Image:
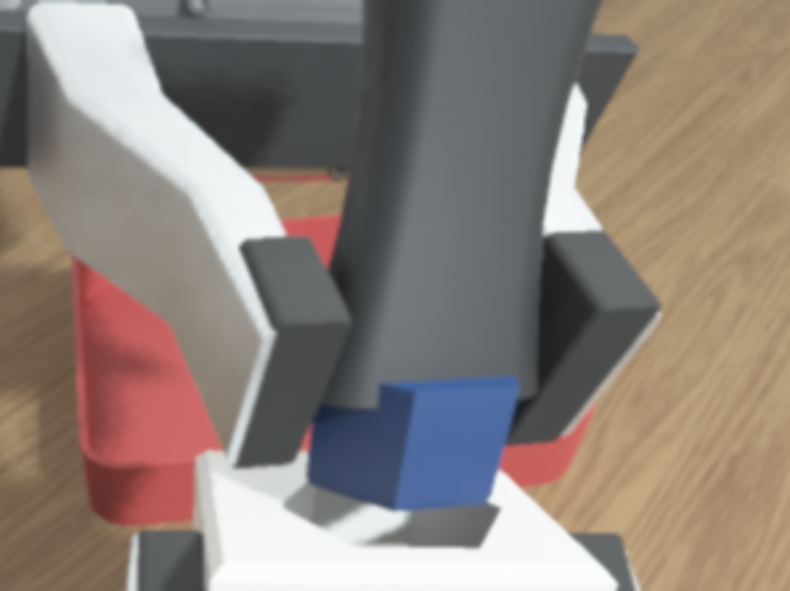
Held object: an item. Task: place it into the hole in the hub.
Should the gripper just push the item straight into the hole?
Not yet. Roll the item 14° clockwise, as seen from its rear end. Then guide it straight in.

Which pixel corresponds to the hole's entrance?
(390, 506)

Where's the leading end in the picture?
(395, 477)

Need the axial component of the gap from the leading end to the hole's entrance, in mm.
4.6 mm

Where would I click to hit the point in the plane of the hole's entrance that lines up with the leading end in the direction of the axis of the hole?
(391, 506)
